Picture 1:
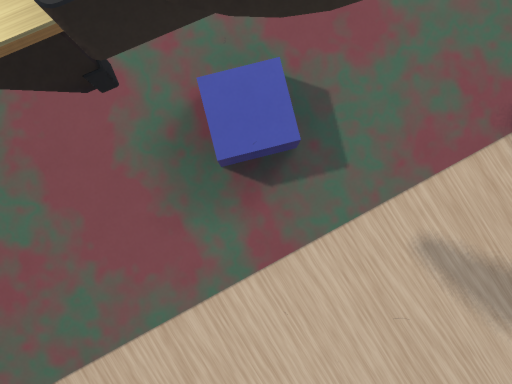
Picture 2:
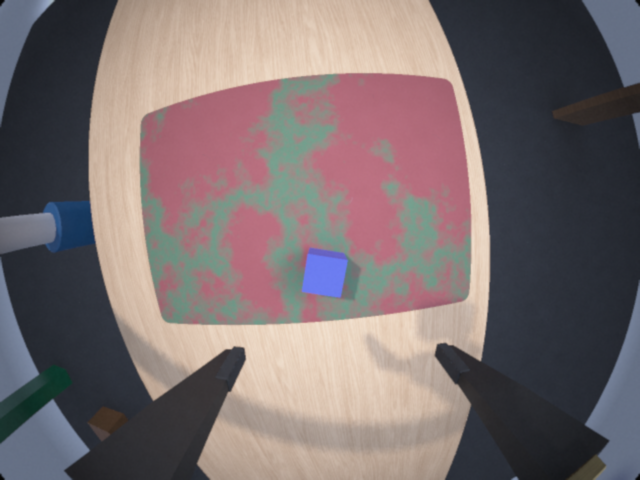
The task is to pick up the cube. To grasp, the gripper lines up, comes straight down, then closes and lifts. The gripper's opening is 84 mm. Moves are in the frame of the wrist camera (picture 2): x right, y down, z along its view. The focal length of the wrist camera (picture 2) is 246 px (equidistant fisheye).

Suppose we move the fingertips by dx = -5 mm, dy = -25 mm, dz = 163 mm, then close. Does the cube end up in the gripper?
Yes.
